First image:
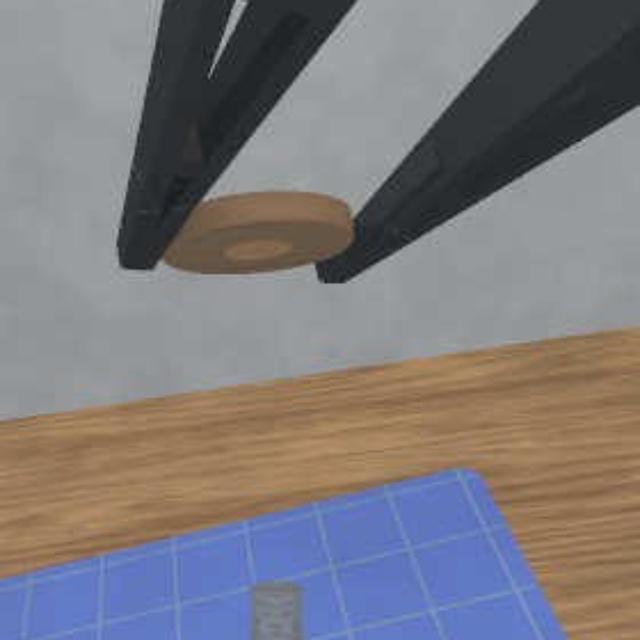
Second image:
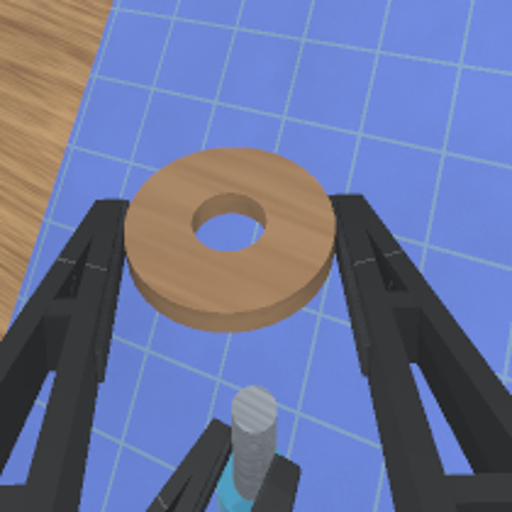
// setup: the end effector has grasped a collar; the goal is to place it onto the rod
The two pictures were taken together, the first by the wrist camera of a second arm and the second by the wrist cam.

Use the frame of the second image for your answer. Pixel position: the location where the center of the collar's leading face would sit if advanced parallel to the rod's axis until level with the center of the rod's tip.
(234, 423)

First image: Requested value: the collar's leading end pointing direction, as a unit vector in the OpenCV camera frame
[0.10, 0.99, -0.08]

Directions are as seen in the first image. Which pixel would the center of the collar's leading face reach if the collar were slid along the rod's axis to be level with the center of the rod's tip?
(263, 593)

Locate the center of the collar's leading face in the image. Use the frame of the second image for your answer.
(230, 242)

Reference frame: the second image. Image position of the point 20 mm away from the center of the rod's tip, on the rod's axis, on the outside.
(254, 351)

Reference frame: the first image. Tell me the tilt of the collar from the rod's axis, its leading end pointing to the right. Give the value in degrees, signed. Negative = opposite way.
5

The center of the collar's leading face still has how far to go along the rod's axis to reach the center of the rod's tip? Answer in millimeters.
55.1 mm

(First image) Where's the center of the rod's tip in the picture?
(275, 587)

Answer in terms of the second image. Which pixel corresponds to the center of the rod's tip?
(254, 408)

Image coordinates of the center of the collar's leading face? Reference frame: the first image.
(257, 250)

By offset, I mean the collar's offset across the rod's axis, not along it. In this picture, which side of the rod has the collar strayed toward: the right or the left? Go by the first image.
It has strayed toward the left.

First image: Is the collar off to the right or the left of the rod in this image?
The left

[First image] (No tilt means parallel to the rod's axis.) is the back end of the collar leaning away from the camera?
yes

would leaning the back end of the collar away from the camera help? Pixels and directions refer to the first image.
no

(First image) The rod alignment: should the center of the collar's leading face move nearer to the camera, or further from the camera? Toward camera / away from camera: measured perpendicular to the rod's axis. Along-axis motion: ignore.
Further

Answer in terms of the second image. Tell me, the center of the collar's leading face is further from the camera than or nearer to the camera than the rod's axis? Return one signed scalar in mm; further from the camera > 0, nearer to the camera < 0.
-2.6

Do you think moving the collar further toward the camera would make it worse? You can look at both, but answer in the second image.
Yes
